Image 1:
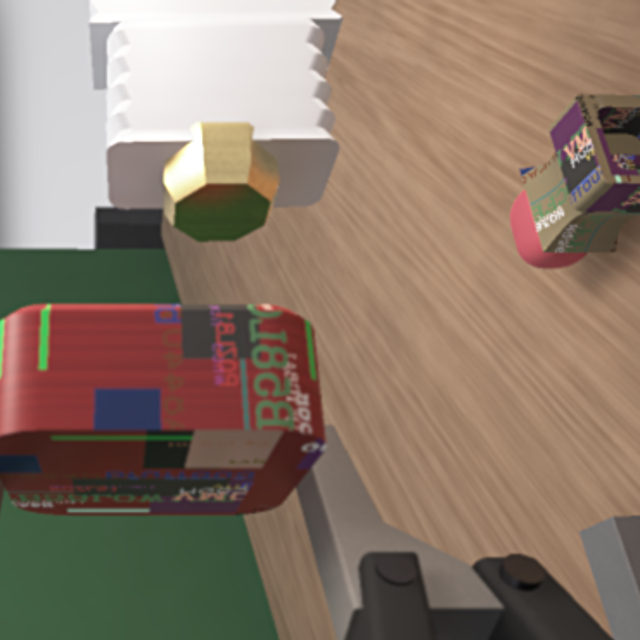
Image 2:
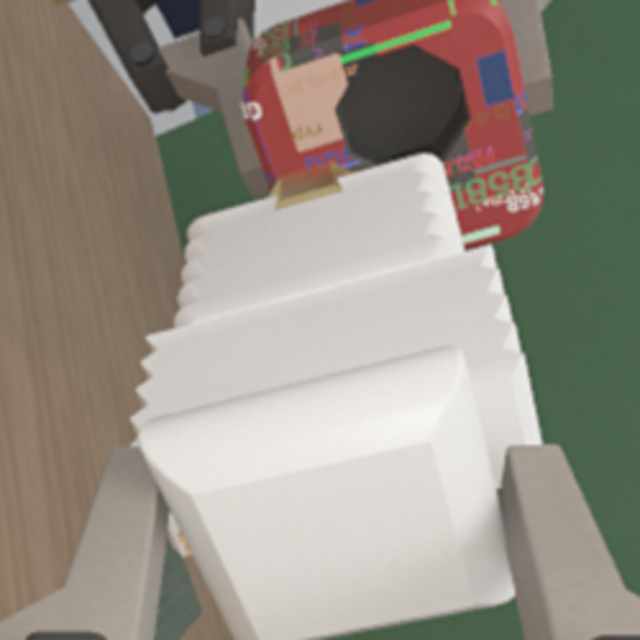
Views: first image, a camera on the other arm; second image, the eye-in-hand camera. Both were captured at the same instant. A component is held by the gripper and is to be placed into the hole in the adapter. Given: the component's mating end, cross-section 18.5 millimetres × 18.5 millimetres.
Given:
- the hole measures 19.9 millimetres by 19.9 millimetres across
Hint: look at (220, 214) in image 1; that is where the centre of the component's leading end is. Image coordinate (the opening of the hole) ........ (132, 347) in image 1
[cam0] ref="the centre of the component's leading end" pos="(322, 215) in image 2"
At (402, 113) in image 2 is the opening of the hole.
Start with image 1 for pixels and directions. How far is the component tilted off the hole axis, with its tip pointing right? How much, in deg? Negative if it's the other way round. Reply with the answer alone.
0

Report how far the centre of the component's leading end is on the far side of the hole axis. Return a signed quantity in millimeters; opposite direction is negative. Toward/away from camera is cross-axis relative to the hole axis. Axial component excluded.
2

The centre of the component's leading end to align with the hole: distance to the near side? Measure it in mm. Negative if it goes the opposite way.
2
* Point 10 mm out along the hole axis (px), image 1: (132, 289)
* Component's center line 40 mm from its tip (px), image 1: (210, 34)
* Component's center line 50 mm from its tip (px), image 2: (332, 414)
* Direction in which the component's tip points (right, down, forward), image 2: [0.03, -0.63, 0.78]
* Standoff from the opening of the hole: 25 mm
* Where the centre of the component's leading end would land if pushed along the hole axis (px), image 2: (319, 146)
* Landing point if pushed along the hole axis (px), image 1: (229, 350)

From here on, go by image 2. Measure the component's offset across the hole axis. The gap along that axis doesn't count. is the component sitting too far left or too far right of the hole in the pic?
too far left
